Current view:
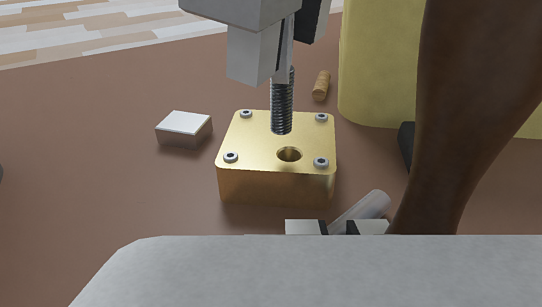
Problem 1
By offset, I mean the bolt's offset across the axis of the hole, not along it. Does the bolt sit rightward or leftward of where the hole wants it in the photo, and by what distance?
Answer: Leftward, 3 mm
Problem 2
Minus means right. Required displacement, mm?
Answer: -3 mm
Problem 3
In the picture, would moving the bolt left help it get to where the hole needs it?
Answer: No
